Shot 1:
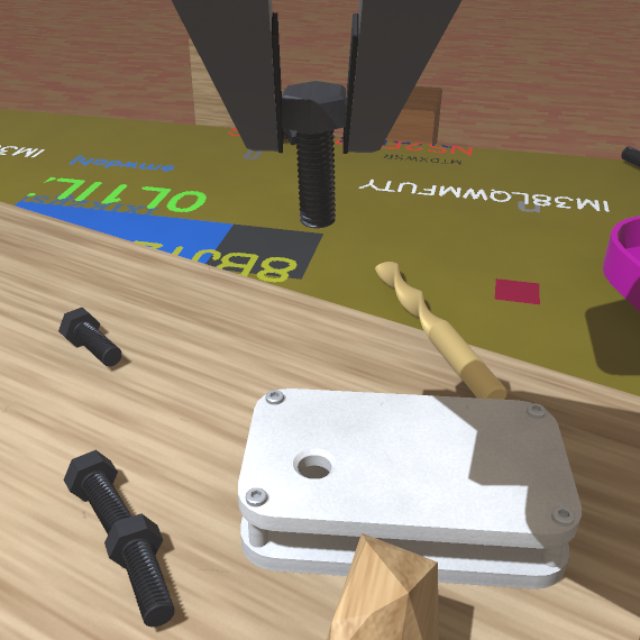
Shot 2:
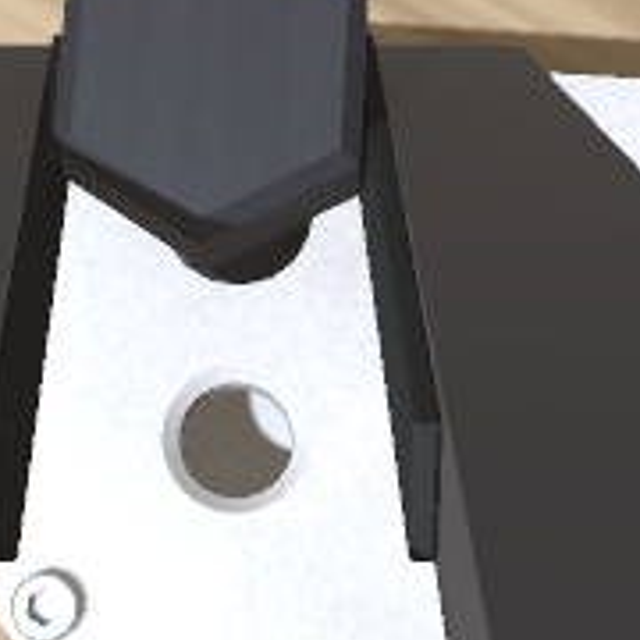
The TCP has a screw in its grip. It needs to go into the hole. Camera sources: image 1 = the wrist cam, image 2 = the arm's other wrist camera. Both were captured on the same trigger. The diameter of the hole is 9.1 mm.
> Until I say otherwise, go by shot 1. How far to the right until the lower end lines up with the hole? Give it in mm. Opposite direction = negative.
-0.2

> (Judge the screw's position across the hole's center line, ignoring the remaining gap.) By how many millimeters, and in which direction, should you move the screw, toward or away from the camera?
3.5 mm toward the camera

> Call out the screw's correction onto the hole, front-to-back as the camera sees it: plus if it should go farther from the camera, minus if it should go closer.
-3.5 mm

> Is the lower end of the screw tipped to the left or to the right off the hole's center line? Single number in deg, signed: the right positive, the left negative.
2

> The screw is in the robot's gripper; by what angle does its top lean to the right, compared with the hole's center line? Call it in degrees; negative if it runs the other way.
-2
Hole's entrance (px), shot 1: [314, 463]
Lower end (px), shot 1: [317, 220]
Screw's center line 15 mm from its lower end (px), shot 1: [315, 155]
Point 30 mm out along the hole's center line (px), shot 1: [315, 374]
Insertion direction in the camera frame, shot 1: [0.00, 0.82, 0.57]
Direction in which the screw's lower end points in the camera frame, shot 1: [0.04, 0.82, 0.57]
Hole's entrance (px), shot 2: [236, 438]
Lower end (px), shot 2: [238, 212]
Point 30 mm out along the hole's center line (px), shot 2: [235, 385]
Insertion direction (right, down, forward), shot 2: [0.01, 0.29, 0.96]
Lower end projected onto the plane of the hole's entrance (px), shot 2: [239, 393]
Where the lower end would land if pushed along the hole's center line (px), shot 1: [315, 454]
